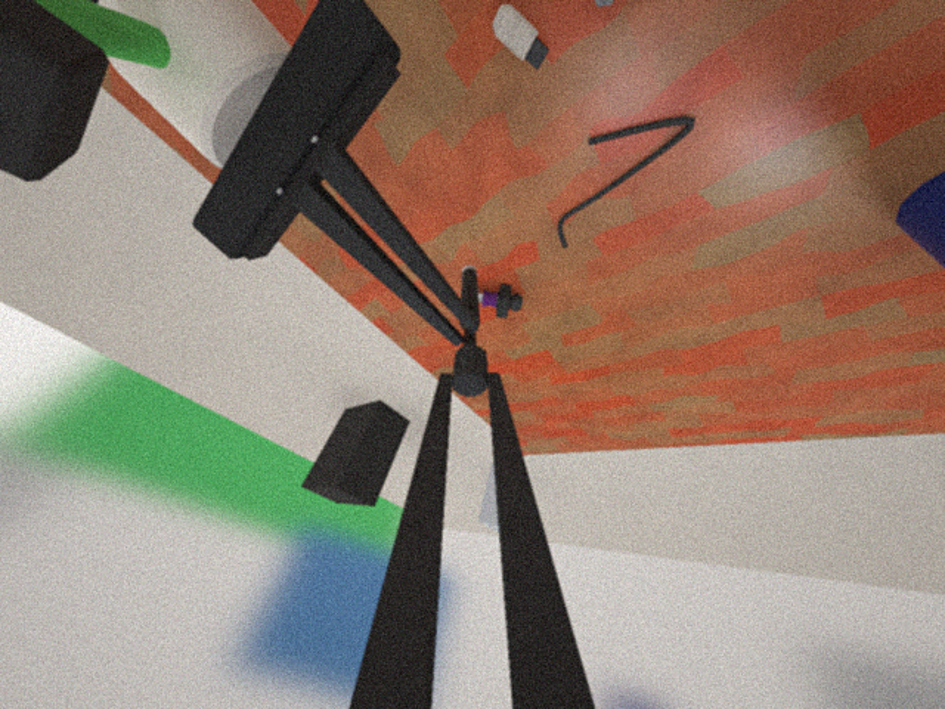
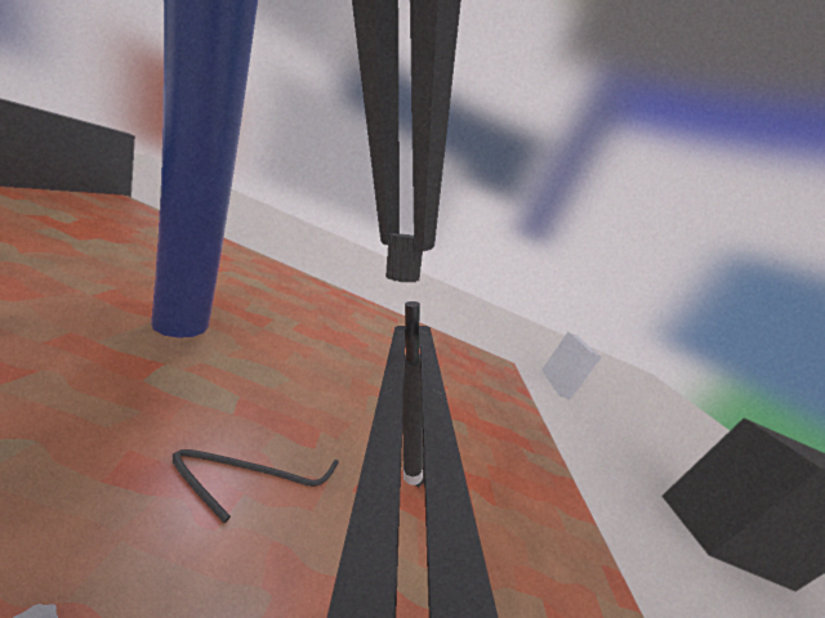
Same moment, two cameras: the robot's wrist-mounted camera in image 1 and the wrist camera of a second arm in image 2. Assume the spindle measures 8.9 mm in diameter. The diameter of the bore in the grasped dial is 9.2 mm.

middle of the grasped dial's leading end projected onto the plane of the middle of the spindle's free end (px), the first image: [470, 341]
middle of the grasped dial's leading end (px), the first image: [471, 356]
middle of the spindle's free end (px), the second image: [412, 303]
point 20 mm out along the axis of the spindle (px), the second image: [412, 270]
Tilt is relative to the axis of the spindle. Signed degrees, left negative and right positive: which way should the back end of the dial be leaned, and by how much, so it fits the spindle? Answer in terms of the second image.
-6°
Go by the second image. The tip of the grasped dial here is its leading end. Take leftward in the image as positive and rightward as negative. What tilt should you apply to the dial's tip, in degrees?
-6°
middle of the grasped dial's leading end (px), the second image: [402, 278]
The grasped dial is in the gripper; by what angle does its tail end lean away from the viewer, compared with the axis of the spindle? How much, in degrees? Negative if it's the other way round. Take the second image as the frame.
4
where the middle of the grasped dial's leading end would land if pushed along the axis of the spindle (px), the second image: [403, 307]
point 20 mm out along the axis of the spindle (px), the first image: [470, 370]
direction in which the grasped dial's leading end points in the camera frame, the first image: [0.03, -0.64, 0.76]
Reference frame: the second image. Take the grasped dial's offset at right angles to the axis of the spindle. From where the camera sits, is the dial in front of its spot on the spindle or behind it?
in front
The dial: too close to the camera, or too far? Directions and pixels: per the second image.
Too close
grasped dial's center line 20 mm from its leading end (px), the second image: [406, 240]
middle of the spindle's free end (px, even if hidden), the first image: [470, 351]
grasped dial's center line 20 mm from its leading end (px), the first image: [469, 381]
